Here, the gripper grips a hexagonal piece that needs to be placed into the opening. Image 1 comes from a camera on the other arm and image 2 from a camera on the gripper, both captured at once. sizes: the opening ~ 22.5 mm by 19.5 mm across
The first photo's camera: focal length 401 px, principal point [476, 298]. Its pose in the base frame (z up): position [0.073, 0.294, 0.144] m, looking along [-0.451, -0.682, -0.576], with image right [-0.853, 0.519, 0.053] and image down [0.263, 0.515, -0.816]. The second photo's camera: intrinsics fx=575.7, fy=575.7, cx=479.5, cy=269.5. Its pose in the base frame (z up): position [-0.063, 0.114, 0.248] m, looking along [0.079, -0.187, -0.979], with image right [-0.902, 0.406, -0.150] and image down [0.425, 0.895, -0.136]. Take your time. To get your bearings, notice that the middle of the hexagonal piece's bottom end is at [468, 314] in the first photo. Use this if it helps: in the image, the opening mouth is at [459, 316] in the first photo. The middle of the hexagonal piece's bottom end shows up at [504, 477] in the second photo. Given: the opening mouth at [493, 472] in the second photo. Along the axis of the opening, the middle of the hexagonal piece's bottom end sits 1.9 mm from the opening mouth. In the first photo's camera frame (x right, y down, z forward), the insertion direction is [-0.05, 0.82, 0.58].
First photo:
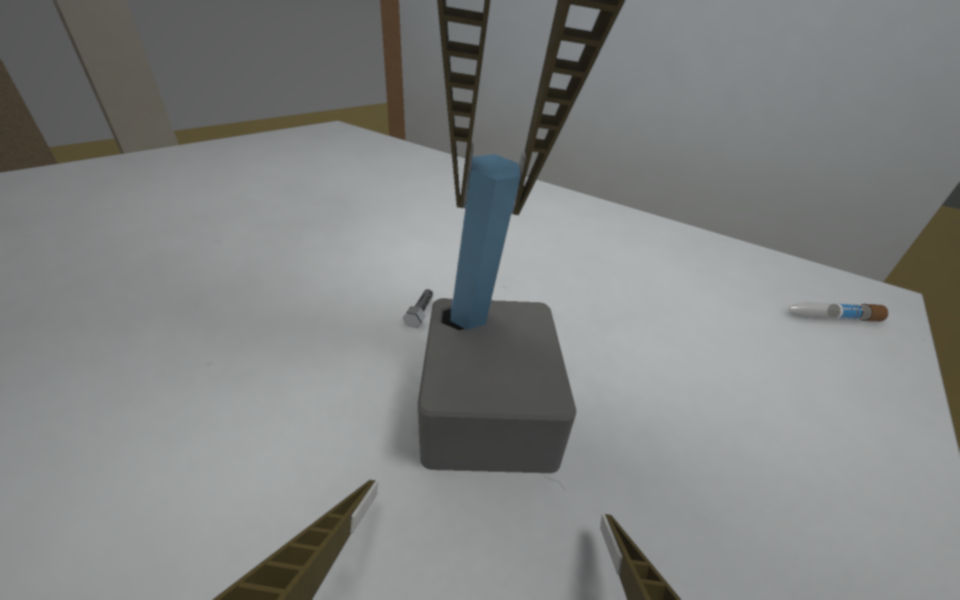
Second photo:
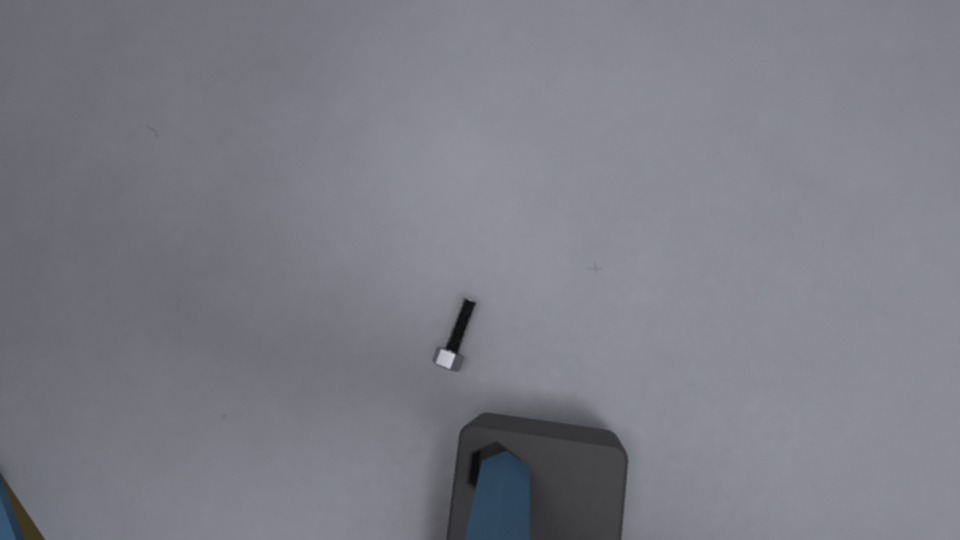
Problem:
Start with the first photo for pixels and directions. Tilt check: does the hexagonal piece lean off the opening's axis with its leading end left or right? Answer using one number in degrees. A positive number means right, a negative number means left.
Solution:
-5

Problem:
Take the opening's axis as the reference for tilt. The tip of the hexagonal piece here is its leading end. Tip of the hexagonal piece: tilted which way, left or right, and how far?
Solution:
5° to the left

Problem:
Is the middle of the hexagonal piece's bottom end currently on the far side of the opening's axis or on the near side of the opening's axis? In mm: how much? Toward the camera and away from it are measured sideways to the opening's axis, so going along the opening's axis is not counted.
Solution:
0.9 mm to the near side

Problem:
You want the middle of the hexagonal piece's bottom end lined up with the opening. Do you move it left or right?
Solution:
Left

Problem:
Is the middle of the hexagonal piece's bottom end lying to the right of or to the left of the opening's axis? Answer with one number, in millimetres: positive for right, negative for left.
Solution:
+4.6

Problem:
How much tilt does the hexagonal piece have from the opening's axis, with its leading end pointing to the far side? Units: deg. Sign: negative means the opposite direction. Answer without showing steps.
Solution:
+9

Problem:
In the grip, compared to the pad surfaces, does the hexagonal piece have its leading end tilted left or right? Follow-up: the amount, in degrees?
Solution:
0°

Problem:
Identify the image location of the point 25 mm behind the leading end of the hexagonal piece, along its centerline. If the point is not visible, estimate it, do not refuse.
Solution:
[474, 280]

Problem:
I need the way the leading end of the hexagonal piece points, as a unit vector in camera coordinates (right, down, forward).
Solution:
[-0.14, 0.71, 0.69]

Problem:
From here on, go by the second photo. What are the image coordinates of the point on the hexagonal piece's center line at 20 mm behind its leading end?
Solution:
[501, 498]

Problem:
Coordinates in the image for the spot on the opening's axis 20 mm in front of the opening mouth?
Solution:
[486, 483]

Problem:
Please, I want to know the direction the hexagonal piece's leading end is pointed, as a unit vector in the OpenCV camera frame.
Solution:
[0.08, -0.03, 1.00]

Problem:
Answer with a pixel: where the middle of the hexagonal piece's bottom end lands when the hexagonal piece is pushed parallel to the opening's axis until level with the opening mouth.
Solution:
[504, 476]

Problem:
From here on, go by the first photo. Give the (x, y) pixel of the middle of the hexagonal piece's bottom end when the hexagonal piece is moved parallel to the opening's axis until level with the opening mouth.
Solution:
[468, 317]

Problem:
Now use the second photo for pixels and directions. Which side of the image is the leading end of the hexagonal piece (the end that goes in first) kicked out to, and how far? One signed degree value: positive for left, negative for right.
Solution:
4°

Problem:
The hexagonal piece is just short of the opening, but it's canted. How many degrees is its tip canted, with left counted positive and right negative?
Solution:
+4°
